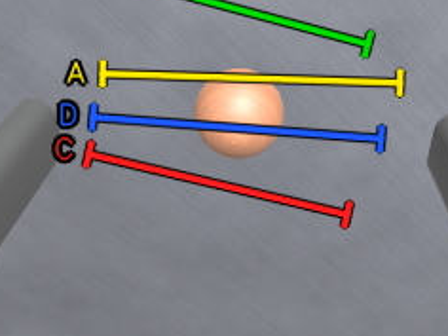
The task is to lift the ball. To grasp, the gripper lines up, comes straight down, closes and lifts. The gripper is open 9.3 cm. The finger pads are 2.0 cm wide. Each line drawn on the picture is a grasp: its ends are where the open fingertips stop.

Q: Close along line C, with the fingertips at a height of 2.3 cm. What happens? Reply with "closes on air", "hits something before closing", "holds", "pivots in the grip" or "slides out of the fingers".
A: closes on air
